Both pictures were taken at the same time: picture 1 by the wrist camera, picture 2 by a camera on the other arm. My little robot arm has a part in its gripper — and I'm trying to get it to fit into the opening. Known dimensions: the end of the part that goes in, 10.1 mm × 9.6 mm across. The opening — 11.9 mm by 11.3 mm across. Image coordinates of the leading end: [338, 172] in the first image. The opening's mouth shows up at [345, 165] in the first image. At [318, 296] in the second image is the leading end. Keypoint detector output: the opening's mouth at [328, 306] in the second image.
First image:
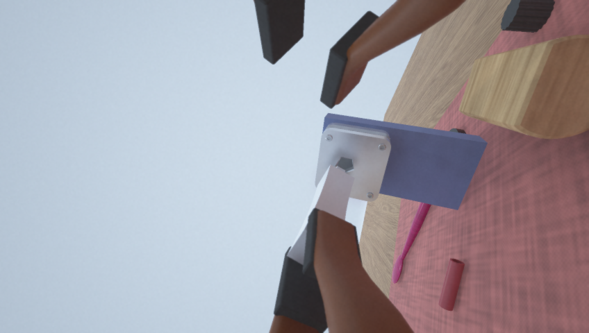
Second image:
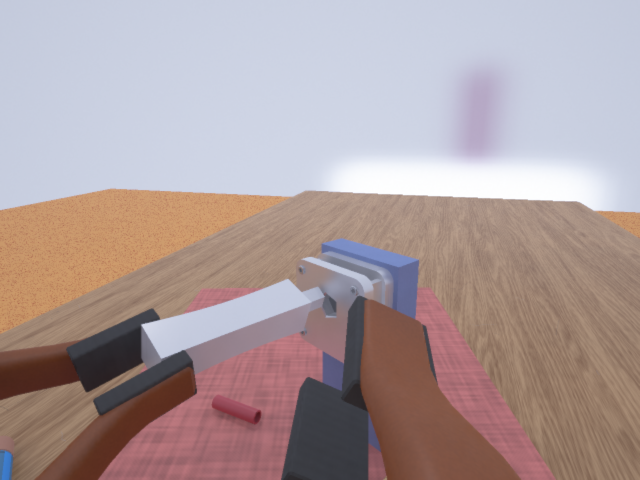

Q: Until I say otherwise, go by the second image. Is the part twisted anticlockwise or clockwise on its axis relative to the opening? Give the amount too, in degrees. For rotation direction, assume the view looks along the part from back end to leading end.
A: clockwise, 20°

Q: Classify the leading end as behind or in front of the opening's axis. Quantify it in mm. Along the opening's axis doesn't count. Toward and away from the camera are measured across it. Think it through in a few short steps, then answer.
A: The second image: leading end at [318, 296], opening at [328, 306]
The first image: leading end at [338, 172], opening at [345, 165]
Let g be the gap along the axis, d the offset away from the second image's camera, and s the offset downward in the second image
s ≈ -6.2 mm
In the second image it looks 2.9 mm out along the axis: 0.79 g + 0.62 d + 0.01 s = 2.9
In the first image it looks -3.1 mm across the axis (right is positive): 0.58 d + 0.81 s = -3.1
Solving: g = 1.1 mm, d = 3.3 mm
So: behind, 3.3 mm

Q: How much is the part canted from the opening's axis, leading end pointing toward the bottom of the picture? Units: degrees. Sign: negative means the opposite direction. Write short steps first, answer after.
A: Leading end at [318, 296]
50 mm back along its center line: [227, 329]
If it were straight, that would be at [227, 329]
The difference has a component of 0.0 px toward the top of the picture
At about 2.44 px/mm, that's 0.0 / 2.44 = 0.0 mm
Its back end leans asin(0.0 / 50) = 0° that way
So: 0

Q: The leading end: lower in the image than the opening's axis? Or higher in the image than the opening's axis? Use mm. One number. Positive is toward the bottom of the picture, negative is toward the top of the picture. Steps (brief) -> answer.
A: Leading end at [318, 296], opening at [328, 306]
Gap along the axis ≈ 1.1 mm
Pushed straight in, it lands at [319, 295]
Its miss has a component of 12.8 px toward the top of the picture
Scale that way ≈ 2.07 px/mm
Offset = 12.8 / 2.07 = 6.2 mm
So: -6.2
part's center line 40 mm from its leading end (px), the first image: [329, 202]
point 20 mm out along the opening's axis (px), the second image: [296, 319]
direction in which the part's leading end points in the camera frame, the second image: [0.75, -0.19, 0.64]
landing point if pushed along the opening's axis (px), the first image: [338, 172]

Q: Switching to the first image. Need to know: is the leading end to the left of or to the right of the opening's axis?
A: left
